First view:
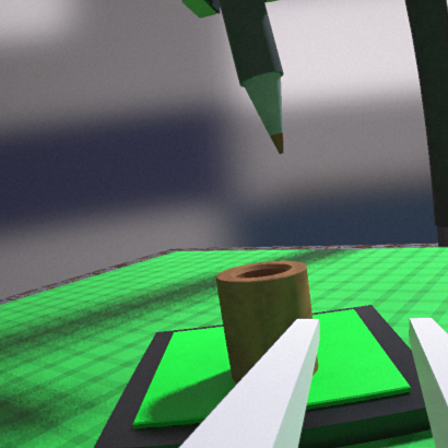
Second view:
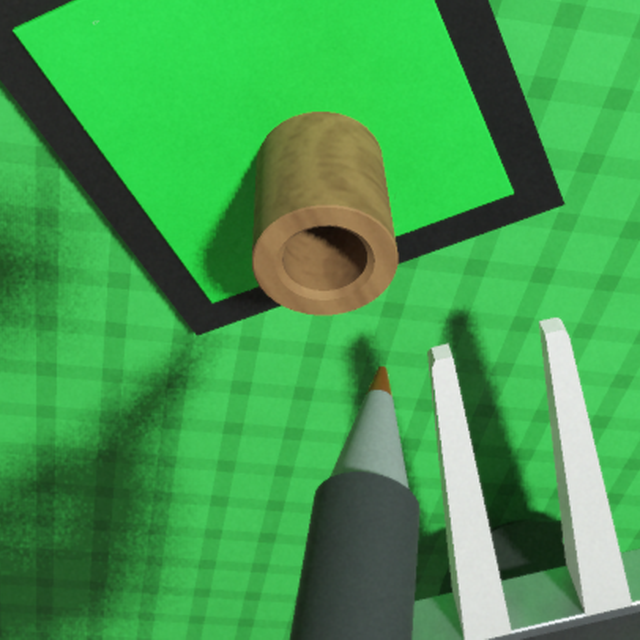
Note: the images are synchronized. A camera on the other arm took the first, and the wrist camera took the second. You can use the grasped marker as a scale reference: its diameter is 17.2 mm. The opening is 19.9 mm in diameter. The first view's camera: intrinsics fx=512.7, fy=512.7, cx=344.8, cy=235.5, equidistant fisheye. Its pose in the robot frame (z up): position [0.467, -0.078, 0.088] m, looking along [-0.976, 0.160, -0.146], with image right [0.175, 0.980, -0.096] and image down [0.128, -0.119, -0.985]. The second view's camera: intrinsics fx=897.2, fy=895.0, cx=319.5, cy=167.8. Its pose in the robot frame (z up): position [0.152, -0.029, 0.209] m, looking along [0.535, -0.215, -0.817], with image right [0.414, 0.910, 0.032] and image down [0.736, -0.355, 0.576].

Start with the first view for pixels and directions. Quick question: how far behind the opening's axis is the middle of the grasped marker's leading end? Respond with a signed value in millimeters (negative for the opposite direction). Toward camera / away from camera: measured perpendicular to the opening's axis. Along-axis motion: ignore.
5.6

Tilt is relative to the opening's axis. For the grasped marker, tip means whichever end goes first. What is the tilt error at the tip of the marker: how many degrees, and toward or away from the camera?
4° toward the camera

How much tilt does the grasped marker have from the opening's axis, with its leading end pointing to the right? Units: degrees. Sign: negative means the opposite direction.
9
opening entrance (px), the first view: (261, 270)
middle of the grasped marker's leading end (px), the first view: (281, 153)
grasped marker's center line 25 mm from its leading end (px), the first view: (264, 90)
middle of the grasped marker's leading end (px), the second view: (382, 369)
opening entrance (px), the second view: (325, 263)
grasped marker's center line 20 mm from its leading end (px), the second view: (372, 457)
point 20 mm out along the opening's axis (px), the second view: (328, 325)
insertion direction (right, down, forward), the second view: [-0.03, -0.58, 0.82]
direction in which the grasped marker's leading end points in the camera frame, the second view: [0.14, -0.57, 0.81]
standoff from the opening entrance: 41.7 mm
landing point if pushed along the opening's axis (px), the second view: (366, 229)
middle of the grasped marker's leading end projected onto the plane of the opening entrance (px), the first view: (293, 263)
